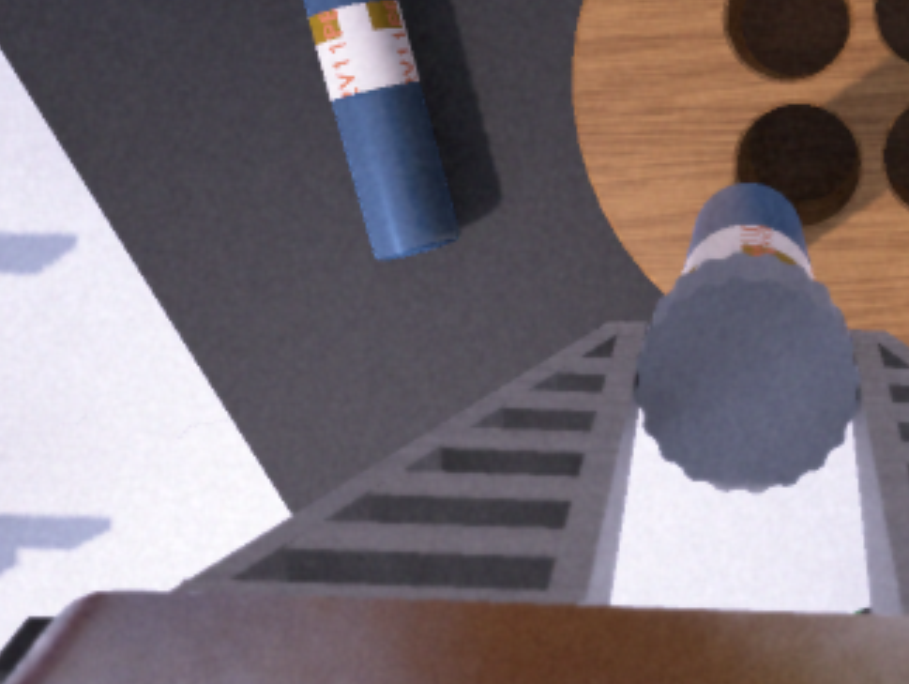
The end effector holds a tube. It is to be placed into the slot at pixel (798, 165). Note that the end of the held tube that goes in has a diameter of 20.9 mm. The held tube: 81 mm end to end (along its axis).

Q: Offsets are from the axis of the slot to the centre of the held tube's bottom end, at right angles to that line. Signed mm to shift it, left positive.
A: -9 mm
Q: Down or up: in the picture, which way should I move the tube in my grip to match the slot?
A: up
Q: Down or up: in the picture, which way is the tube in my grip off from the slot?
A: down
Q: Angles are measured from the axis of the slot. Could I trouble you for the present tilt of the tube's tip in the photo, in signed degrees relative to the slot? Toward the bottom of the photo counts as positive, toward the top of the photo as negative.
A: -2°
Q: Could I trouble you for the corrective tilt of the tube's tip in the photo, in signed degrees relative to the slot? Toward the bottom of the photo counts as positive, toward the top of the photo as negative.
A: +2°
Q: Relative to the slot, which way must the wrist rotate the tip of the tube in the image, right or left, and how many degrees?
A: Right, 4 degrees
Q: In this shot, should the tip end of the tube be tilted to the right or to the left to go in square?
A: It should be tilted to the right.
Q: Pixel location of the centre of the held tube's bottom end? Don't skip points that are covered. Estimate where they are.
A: (747, 235)
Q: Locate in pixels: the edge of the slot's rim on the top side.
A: (798, 103)
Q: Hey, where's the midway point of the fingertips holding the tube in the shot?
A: (747, 344)
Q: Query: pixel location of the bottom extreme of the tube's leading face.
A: (747, 282)
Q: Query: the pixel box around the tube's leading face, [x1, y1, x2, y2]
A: [699, 187, 796, 282]
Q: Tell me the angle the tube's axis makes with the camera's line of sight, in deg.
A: 12°
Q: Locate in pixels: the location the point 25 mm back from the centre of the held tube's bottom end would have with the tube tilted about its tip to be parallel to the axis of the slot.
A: (736, 261)
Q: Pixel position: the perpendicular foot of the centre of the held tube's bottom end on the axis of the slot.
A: (797, 170)
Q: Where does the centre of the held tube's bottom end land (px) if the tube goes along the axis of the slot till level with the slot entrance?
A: (751, 227)
